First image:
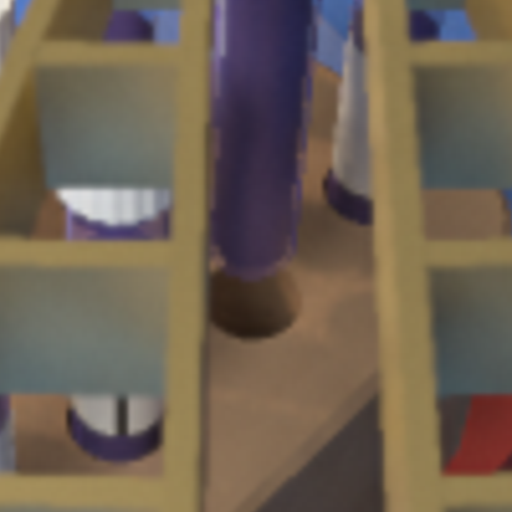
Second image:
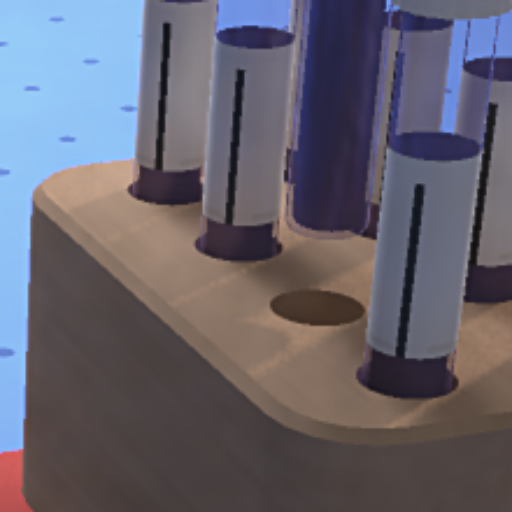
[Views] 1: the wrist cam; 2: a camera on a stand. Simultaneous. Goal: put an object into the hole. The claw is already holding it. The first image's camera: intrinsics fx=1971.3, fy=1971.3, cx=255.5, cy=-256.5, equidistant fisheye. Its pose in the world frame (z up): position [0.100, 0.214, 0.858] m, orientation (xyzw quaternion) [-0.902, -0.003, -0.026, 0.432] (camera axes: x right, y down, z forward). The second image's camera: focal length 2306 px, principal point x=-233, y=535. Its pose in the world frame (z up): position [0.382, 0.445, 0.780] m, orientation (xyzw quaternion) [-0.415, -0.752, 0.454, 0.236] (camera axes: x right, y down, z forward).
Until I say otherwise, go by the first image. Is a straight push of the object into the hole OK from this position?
Not yet. Move the object 0.7 mm right. Then slide it straight in.

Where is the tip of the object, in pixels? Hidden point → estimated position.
x=250, y=246

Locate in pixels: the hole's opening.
x=251, y=298

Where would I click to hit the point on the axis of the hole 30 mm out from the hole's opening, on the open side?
x=265, y=141

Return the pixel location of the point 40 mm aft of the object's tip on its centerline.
x=268, y=11

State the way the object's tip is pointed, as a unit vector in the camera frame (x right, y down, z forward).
[-0.05, 0.78, 0.63]

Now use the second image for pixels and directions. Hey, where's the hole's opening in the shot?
x=317, y=307

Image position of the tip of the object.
x=326, y=226

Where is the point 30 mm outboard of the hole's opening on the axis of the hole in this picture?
x=339, y=83

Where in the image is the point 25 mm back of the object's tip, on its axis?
x=345, y=34

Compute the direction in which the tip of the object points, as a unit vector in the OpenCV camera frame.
[0.02, 0.88, 0.47]

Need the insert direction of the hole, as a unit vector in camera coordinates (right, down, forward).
[0.02, 0.88, 0.48]

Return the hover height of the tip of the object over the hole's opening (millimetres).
10.9 mm

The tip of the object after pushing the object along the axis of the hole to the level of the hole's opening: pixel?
x=318, y=305

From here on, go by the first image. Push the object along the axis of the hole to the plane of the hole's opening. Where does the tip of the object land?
x=246, y=299
